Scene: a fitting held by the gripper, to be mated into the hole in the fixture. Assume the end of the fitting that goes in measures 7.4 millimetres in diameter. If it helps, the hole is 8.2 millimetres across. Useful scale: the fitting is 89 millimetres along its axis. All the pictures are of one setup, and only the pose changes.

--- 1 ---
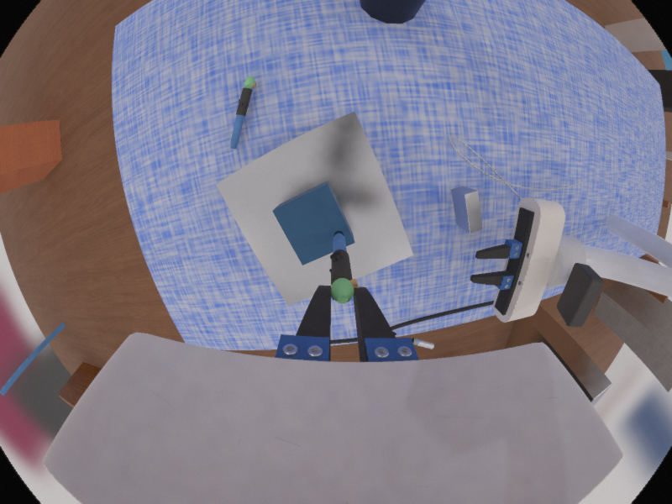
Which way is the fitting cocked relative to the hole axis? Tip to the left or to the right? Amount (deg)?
0.0°

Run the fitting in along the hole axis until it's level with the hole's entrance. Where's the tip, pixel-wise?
(338, 235)

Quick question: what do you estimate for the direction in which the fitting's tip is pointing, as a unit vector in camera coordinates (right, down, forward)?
[-0.01, -0.39, 0.92]

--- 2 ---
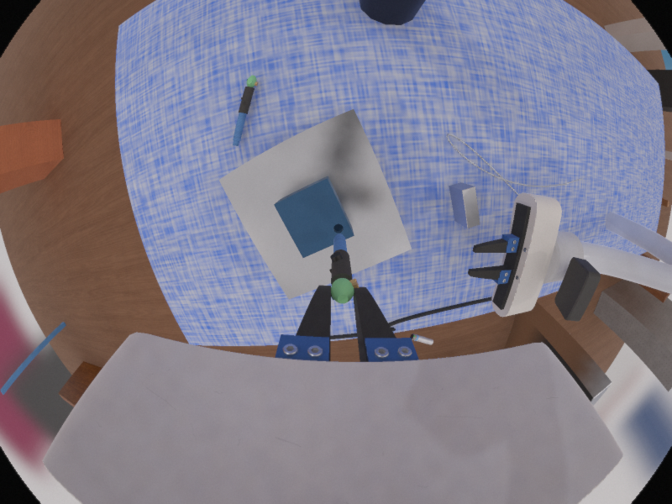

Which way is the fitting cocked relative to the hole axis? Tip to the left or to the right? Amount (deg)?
Right, 0.2°

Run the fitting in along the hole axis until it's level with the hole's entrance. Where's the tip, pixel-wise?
(339, 232)

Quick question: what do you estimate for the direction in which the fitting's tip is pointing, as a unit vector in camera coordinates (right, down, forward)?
[0.00, -0.38, 0.92]

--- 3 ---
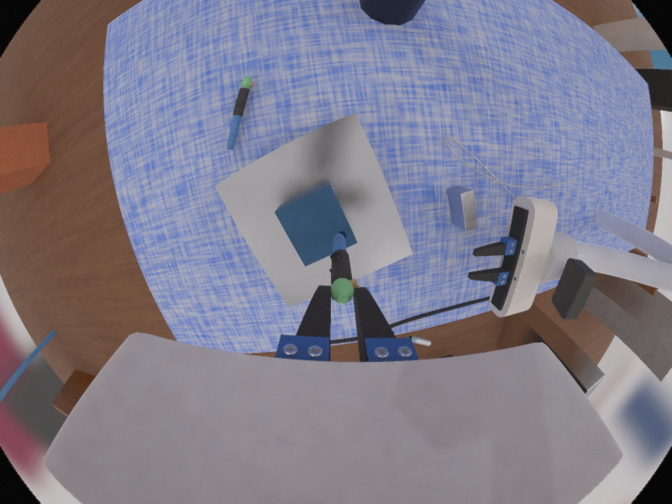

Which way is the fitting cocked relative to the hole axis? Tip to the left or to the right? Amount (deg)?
Right, 2.9°

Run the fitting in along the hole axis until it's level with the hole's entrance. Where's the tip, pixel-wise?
(338, 235)

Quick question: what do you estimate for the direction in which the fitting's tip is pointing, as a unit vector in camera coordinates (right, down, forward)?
[-0.01, -0.39, 0.92]

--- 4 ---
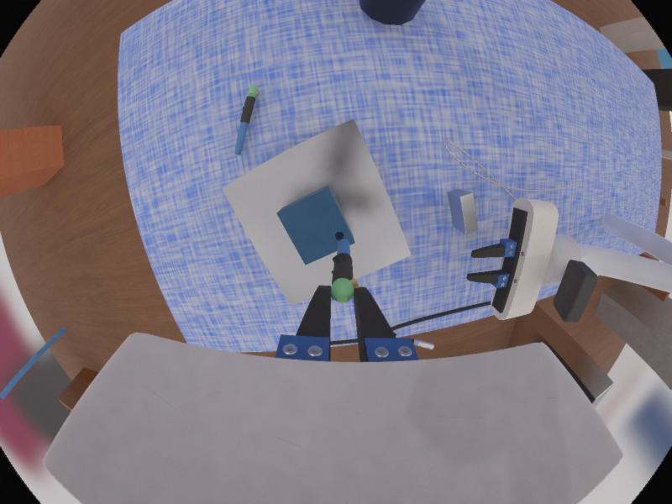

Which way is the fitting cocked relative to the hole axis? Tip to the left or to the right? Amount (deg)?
Right, 2.7°

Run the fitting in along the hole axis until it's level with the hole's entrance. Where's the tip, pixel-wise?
(343, 237)

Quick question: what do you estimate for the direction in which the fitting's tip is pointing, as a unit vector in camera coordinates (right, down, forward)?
[0.04, -0.33, 0.94]

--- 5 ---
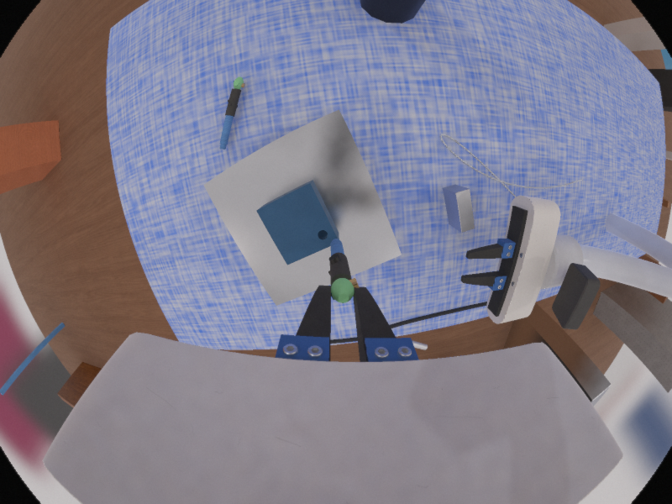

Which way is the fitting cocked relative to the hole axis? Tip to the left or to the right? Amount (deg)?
Left, 1.5°

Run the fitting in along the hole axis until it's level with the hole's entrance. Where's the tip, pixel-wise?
(336, 241)

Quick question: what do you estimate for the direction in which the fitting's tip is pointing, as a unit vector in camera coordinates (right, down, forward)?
[-0.04, -0.33, 0.94]
